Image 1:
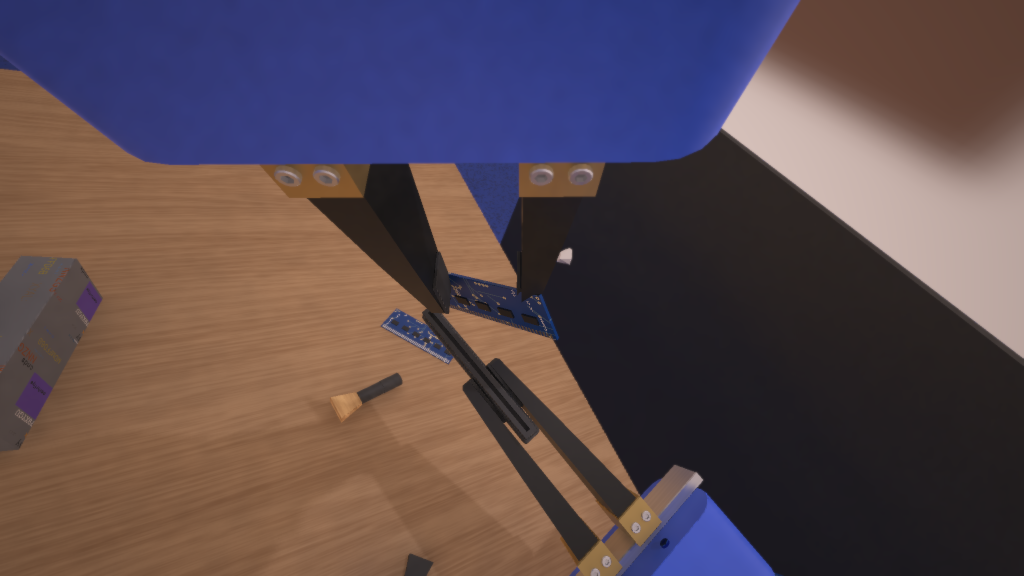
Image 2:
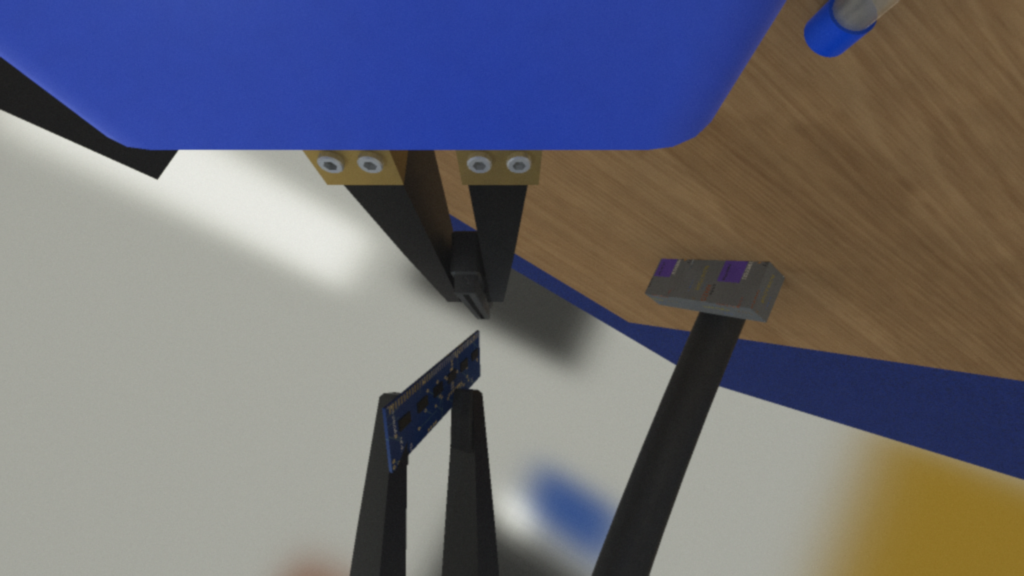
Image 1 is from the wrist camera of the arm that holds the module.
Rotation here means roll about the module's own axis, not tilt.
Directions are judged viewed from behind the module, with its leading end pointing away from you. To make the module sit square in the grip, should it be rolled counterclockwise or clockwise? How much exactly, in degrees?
31° counterclockwise
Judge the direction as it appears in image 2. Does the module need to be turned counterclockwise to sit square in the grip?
No
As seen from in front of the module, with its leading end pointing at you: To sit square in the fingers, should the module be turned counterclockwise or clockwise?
Clockwise
